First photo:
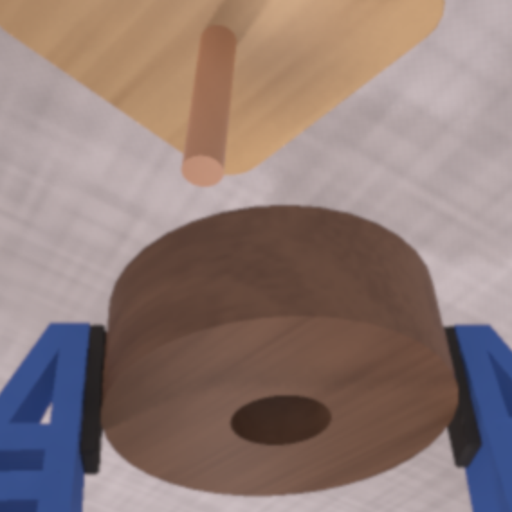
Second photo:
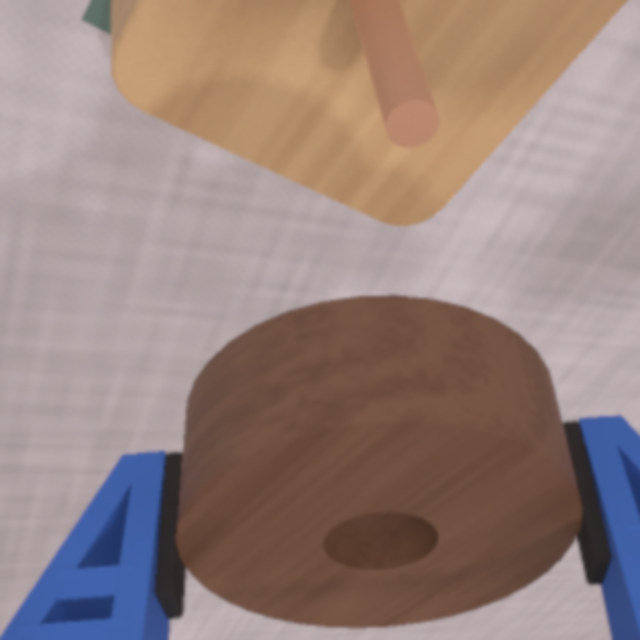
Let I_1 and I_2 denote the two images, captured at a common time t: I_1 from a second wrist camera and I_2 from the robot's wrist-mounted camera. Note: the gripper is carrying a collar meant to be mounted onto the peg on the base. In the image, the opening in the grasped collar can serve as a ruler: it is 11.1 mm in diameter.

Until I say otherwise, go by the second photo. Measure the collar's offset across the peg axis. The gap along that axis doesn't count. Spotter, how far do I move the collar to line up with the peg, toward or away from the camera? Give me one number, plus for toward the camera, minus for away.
+9.1 mm
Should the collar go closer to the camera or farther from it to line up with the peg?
Closer
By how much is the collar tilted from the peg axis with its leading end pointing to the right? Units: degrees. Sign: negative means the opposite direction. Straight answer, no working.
6
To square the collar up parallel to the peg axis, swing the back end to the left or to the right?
right
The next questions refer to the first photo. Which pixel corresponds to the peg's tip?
(202, 171)
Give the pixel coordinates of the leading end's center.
(272, 315)
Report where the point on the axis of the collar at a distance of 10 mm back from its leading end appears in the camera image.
(278, 386)
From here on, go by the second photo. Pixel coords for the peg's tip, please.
(412, 124)
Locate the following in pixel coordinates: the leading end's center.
(371, 422)
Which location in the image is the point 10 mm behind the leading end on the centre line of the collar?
(377, 503)
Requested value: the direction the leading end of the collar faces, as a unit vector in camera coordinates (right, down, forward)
[-0.07, -0.79, 0.60]
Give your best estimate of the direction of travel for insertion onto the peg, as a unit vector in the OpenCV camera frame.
[-0.16, -0.78, 0.61]
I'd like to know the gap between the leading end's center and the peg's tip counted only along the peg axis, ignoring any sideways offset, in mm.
34.8
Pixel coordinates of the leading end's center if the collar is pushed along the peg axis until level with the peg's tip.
(328, 208)
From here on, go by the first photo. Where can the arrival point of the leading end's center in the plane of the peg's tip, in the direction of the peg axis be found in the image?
(280, 124)
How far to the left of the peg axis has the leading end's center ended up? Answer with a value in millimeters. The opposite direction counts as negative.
-11.0
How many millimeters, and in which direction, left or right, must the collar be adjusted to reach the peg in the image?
11.0 mm, left
